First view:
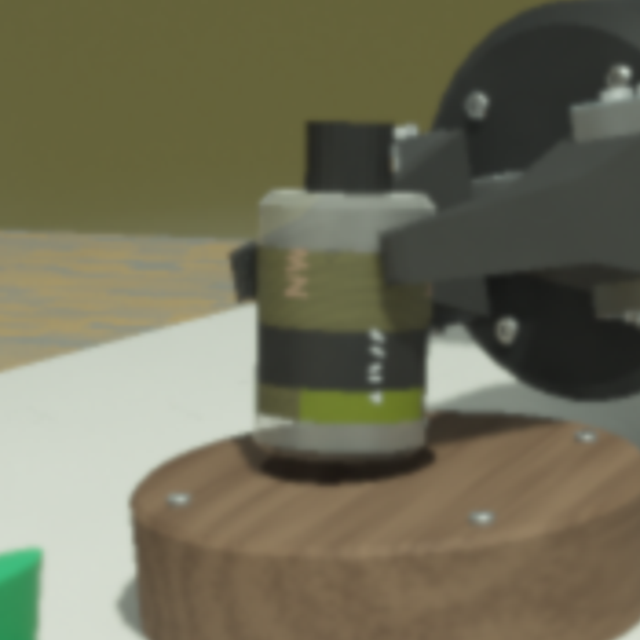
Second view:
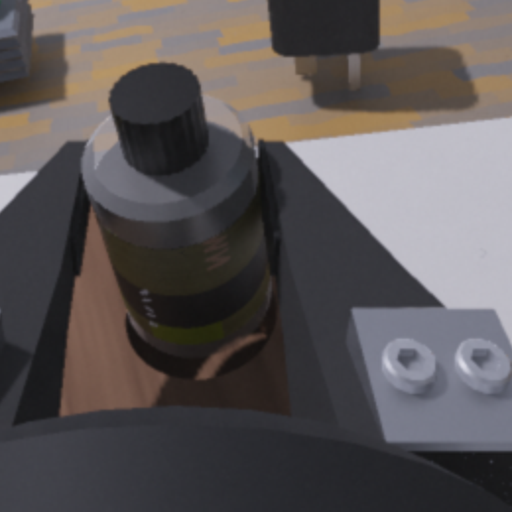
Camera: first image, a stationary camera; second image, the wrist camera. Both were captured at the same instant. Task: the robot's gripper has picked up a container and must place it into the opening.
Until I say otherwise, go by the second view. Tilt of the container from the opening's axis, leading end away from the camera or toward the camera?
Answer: away
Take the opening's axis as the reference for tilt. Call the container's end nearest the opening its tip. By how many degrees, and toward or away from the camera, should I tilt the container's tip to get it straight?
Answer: 8 degrees, toward the camera.
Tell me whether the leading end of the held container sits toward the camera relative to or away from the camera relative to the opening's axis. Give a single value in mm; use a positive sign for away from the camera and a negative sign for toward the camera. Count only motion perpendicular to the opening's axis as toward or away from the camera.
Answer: +2.4
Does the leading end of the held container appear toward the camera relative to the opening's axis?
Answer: no
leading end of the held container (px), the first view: (338, 450)
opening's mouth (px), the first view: (348, 461)
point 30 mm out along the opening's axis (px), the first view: (338, 295)
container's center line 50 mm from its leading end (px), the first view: (348, 162)
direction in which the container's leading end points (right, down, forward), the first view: [-0.02, 0.96, 0.29]
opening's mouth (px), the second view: (200, 310)
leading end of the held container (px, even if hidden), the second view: (198, 292)
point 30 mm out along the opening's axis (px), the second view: (179, 201)
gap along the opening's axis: 2.6 mm
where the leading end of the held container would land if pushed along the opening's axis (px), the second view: (200, 301)
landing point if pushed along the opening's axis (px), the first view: (339, 464)
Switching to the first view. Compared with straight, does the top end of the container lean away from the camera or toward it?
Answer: away
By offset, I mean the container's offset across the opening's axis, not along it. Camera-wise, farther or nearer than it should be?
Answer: Nearer
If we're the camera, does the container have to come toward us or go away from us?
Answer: away from us
